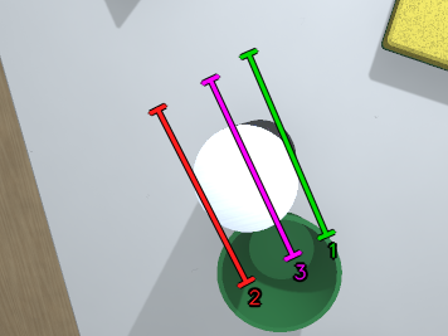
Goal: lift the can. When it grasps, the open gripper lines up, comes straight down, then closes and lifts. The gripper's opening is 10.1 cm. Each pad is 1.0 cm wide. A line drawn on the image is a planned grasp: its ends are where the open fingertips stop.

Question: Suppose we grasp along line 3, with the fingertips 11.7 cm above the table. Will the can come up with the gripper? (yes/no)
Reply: yes
